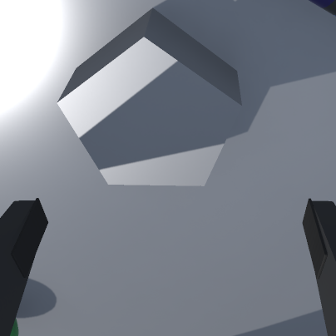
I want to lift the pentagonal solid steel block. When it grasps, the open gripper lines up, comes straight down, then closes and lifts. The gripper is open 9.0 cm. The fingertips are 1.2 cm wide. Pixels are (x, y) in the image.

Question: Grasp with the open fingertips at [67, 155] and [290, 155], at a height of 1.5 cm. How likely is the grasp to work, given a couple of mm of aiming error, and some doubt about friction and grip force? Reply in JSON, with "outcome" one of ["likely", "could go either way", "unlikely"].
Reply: {"outcome": "likely"}
